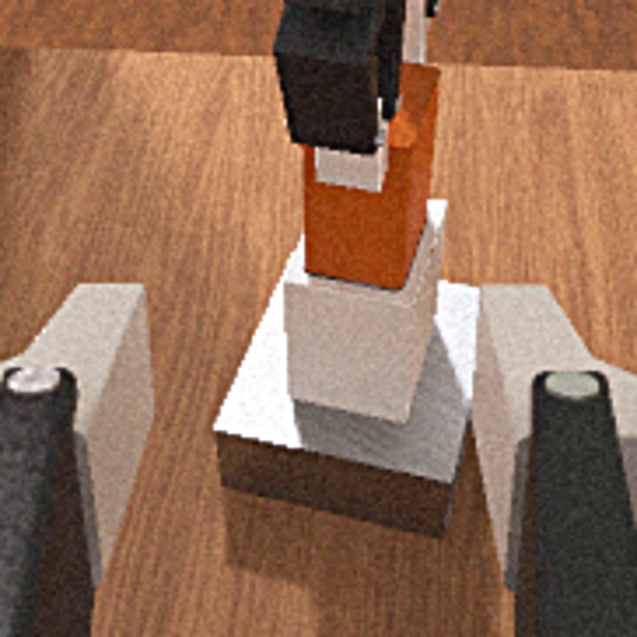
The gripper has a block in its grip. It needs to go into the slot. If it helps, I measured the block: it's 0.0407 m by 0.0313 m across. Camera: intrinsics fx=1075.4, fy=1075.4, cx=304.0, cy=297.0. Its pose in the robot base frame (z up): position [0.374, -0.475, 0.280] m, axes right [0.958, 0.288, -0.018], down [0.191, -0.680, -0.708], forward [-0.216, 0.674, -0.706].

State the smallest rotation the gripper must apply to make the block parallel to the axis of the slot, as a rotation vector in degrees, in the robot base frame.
[0, 0, 0]
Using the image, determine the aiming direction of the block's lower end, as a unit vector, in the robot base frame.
[0.00, 0.00, -1.00]
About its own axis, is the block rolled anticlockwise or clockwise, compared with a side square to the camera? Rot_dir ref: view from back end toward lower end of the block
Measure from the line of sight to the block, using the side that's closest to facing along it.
Clockwise
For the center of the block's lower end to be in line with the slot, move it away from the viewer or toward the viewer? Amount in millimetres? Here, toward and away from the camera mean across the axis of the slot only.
0.0 mm
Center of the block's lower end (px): [368, 237]
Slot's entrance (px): [368, 239]
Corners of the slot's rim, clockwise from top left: [336, 190], [431, 207], [402, 294], [300, 274]
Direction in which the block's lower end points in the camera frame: [0.02, 0.71, 0.71]
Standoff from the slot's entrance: 1.1 mm
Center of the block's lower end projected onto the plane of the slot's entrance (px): [368, 239]
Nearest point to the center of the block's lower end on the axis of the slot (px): [368, 237]
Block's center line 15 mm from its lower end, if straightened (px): [369, 200]
